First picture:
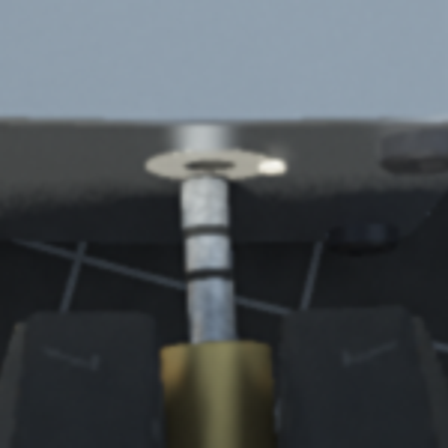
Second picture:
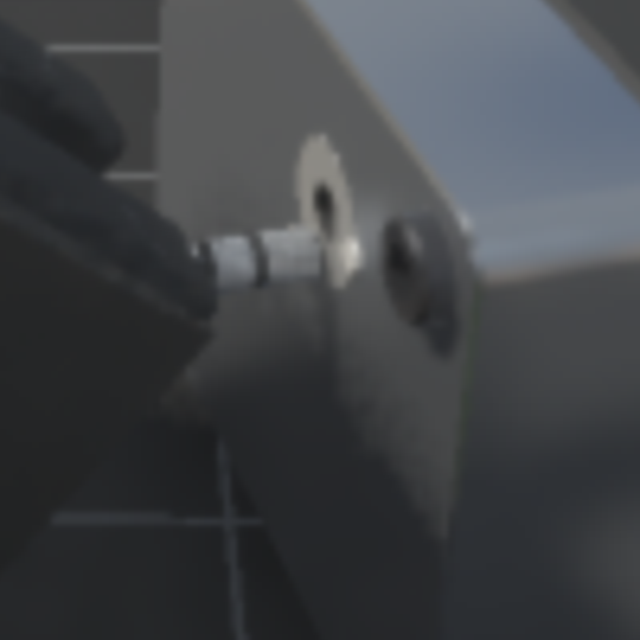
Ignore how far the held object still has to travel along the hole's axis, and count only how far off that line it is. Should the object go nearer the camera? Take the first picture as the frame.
Yes
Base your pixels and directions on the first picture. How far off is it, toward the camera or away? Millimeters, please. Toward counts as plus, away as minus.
-3.4 mm
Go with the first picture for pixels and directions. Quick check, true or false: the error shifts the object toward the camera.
False
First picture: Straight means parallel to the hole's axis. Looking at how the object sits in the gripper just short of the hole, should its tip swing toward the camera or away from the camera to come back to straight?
Its tip should swing 3° toward the camera.
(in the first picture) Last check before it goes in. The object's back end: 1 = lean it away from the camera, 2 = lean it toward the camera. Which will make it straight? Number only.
1
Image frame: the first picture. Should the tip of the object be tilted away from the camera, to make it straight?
No
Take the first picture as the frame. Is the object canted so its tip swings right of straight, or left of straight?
Left
